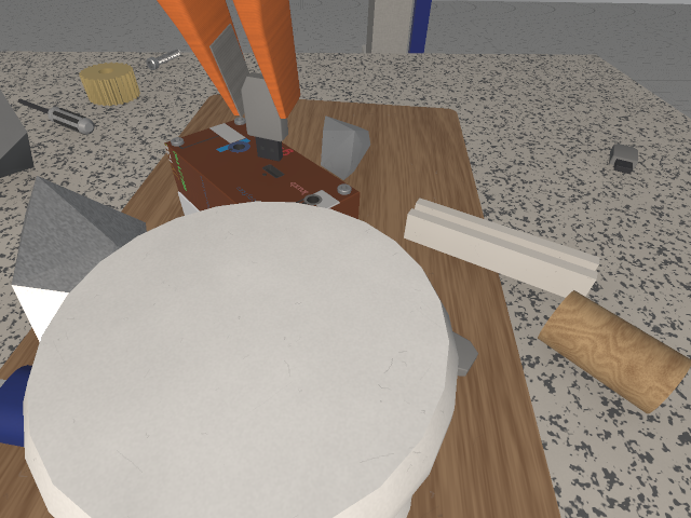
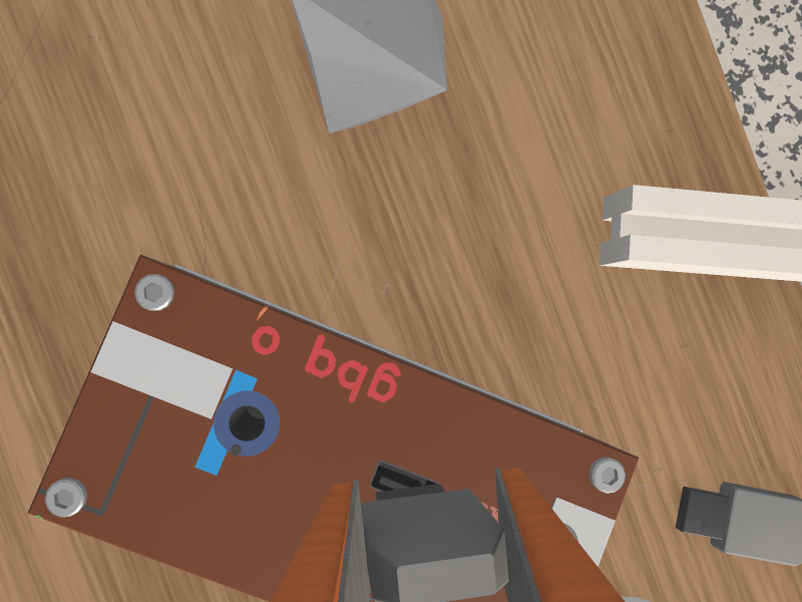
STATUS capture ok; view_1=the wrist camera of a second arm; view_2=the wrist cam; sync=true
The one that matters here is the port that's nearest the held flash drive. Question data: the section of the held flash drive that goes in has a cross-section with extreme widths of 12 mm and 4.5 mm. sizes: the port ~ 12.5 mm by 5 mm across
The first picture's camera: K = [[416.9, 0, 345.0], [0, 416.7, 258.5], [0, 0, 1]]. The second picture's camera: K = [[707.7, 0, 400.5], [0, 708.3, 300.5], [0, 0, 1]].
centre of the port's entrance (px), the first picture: (273,171)
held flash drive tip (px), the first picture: (270,157)
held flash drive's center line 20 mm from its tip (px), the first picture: (266,119)
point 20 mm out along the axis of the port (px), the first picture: (269,135)
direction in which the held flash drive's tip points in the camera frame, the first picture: [-0.03, 0.72, 0.69]
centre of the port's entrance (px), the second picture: (405,485)
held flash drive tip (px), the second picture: (409,499)
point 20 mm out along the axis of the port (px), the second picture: (419,513)
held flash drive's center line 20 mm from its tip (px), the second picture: (424,533)
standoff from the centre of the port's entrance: 8.4 mm
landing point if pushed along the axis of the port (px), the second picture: (403,488)
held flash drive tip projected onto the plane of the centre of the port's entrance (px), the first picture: (272,171)
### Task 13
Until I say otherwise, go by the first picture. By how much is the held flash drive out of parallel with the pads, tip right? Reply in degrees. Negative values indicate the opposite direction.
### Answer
-7
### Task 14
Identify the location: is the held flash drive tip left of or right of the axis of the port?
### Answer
left
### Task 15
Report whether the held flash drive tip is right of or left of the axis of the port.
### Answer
left
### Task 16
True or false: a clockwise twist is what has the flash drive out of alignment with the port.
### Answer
False
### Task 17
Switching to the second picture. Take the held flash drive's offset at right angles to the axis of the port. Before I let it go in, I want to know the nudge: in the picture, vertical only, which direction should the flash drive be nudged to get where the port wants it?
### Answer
Up
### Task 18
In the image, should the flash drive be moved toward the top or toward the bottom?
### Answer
Top
